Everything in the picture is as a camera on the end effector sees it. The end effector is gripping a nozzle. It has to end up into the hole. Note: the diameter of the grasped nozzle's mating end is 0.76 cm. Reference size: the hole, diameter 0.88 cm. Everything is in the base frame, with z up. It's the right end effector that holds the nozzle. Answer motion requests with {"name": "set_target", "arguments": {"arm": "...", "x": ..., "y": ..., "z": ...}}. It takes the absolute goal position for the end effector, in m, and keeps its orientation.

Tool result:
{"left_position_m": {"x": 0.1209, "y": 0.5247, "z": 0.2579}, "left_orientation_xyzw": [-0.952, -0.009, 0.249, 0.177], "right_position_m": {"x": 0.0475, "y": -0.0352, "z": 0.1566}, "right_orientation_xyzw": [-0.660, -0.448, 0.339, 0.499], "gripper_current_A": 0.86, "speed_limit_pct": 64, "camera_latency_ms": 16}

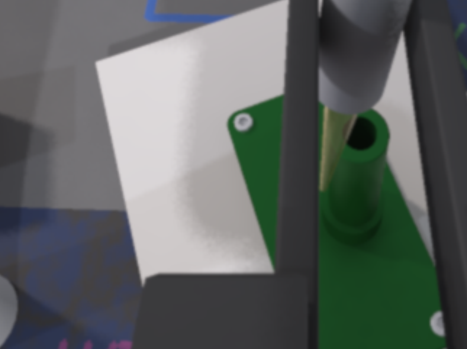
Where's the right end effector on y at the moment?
-0.0352 m
